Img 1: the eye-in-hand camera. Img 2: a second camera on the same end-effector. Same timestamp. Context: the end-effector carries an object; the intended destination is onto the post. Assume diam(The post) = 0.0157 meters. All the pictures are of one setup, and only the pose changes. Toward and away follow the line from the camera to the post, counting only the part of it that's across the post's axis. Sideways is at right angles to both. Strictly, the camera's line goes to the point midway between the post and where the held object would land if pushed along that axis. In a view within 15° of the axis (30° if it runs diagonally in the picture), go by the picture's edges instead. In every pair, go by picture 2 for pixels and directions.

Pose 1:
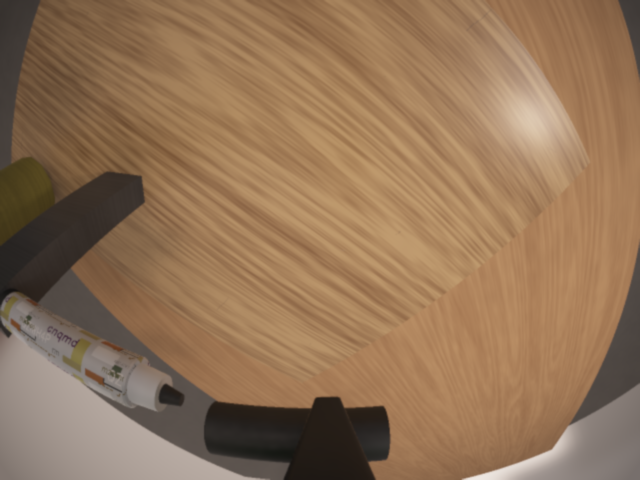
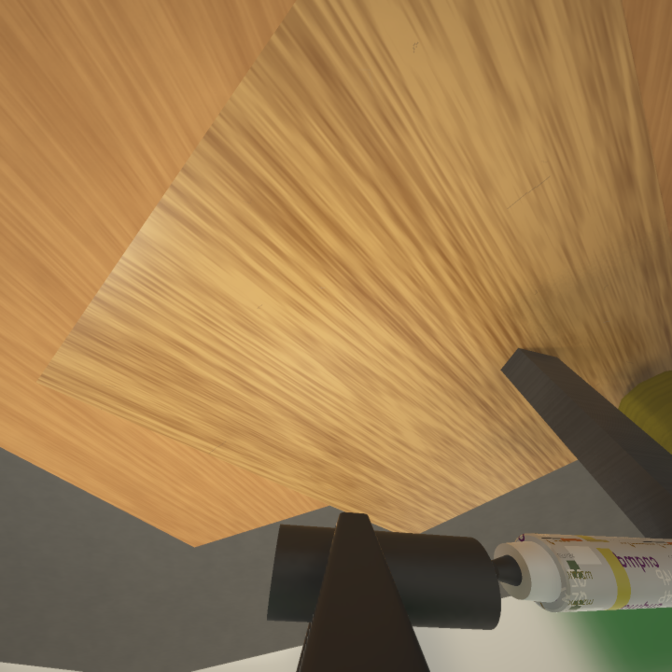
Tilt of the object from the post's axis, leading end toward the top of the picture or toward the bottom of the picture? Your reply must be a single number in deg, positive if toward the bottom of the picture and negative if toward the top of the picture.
+3
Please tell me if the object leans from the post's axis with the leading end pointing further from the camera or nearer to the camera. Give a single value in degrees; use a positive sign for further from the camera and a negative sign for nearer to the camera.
-11

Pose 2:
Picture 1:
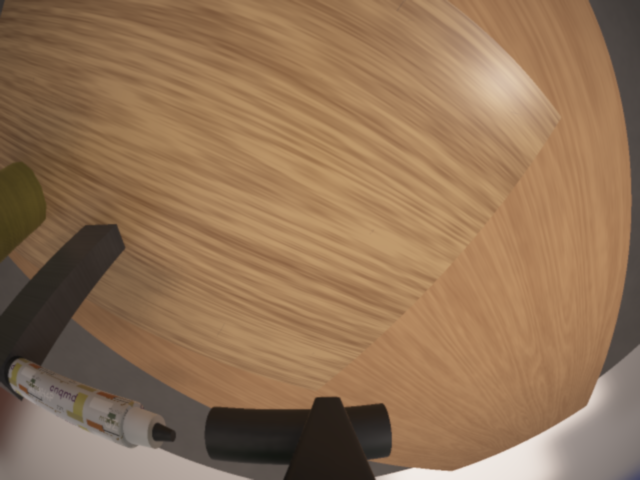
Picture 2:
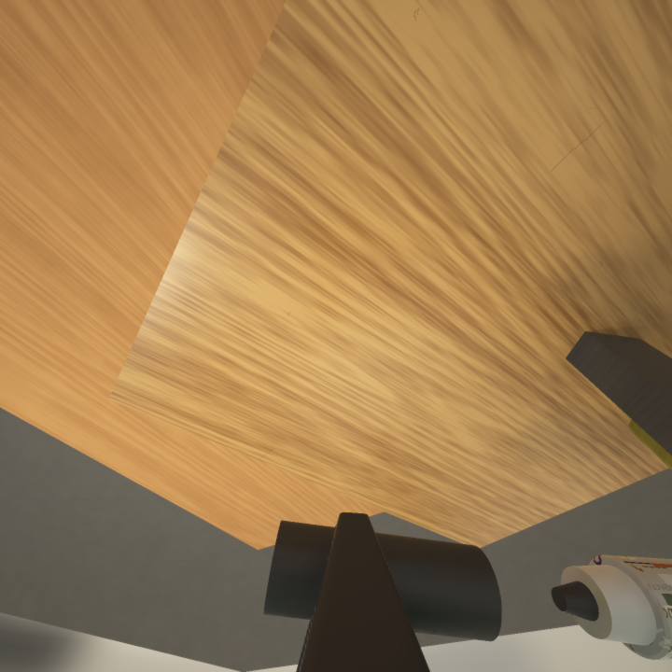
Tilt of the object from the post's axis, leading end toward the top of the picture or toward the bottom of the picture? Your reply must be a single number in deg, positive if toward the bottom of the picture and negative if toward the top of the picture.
+3
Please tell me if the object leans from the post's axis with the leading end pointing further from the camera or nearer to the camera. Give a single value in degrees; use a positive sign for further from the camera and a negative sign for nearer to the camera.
-1

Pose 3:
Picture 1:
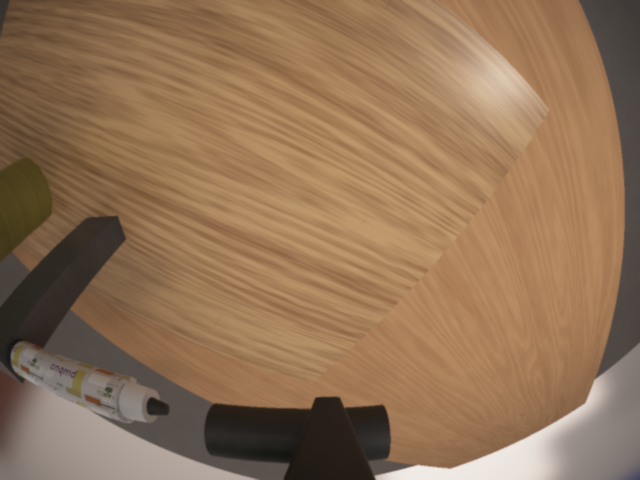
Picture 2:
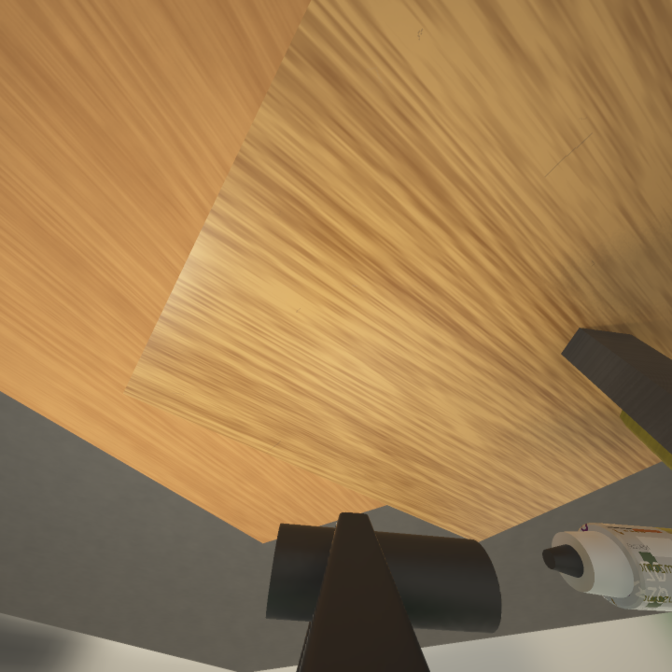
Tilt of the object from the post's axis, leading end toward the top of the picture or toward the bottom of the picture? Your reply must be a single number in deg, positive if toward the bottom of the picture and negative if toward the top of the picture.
+1
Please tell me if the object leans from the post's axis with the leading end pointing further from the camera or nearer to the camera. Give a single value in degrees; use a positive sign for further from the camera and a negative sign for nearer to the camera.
-1

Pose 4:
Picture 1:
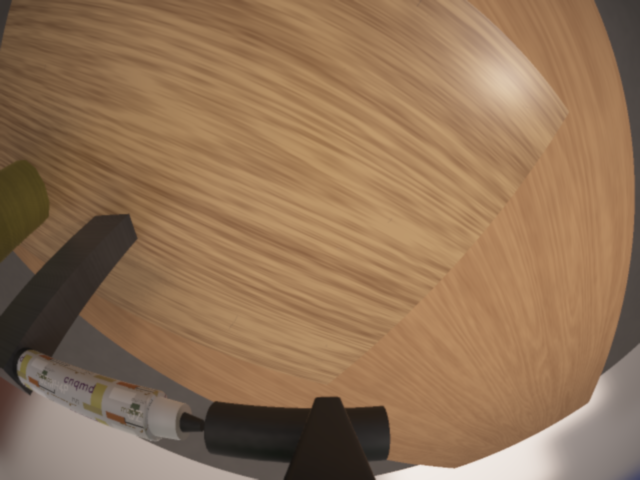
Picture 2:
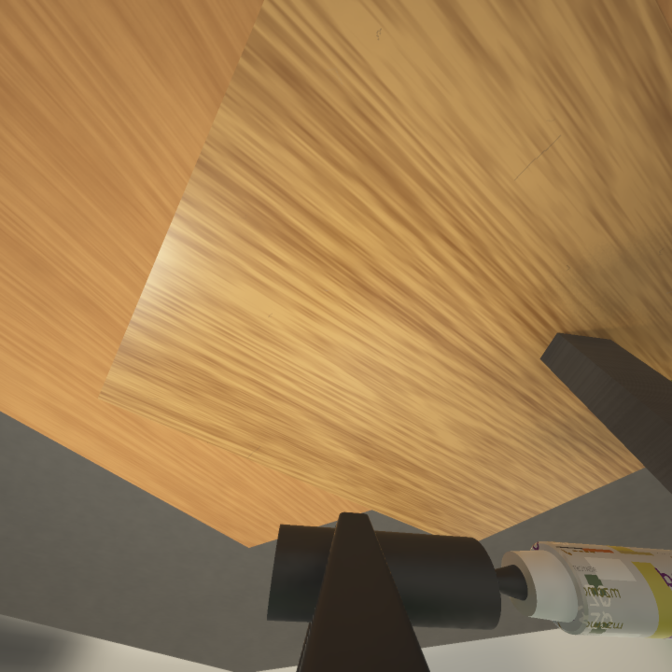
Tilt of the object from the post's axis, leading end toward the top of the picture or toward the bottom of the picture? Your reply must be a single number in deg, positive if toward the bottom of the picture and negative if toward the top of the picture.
0
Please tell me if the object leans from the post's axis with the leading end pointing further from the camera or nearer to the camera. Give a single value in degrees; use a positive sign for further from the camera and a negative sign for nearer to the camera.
0
